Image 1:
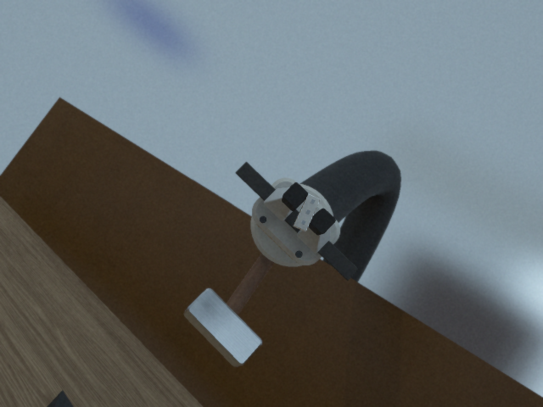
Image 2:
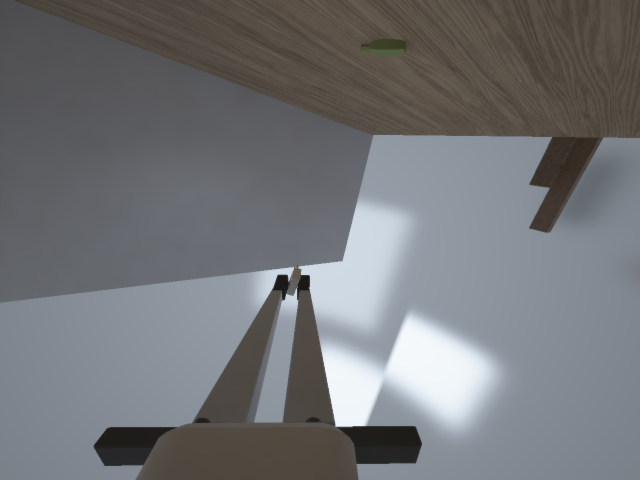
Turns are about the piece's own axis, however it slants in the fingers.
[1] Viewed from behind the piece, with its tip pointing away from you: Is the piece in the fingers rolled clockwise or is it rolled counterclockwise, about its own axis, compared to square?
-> clockwise

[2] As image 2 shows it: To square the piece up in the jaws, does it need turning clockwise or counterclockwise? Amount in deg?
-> counterclockwise, 19.6°
